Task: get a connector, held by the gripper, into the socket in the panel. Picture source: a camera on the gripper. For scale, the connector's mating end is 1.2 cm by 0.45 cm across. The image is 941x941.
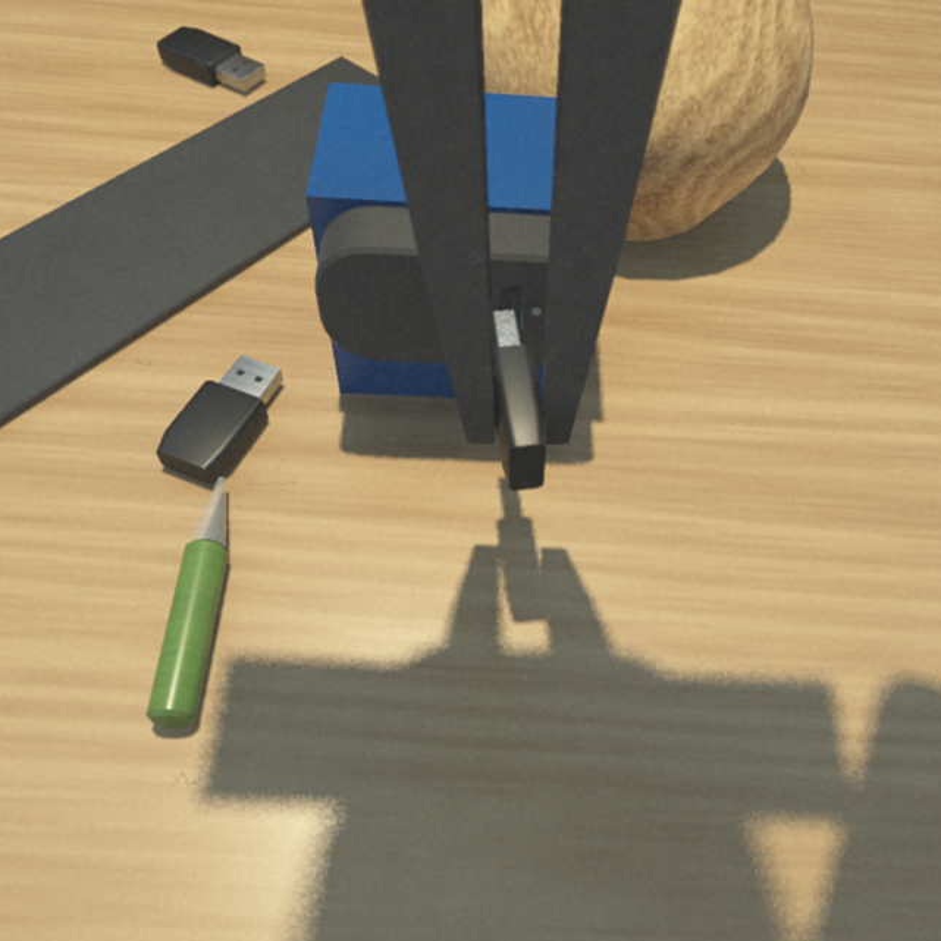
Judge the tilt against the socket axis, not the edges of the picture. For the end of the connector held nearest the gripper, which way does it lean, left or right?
right
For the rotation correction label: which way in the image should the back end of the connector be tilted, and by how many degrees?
Left, 7°
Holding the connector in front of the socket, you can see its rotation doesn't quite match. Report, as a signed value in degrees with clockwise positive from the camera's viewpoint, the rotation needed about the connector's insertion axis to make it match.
+3 degrees
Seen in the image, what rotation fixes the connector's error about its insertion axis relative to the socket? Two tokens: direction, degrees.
clockwise 3
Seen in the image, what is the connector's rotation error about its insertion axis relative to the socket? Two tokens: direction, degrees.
anticlockwise 3
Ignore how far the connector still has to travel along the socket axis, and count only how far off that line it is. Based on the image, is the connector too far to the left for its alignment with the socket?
Yes
